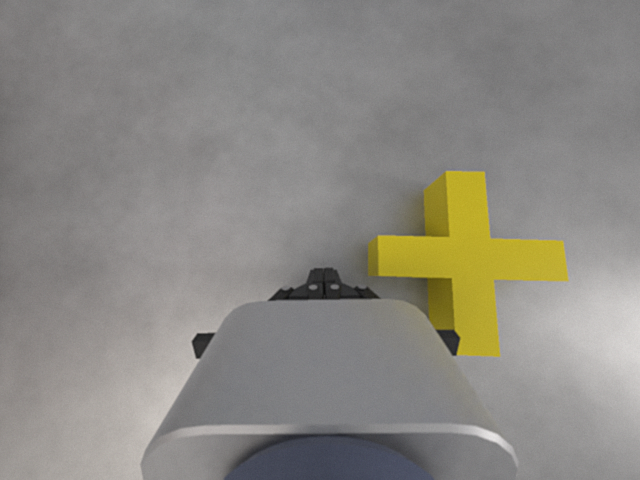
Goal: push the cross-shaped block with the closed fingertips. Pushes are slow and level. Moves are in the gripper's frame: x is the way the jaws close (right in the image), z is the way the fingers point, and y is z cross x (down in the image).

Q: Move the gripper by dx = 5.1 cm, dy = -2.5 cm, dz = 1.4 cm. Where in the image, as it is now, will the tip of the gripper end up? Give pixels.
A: (397, 233)

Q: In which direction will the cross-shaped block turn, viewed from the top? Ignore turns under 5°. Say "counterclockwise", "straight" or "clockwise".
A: clockwise
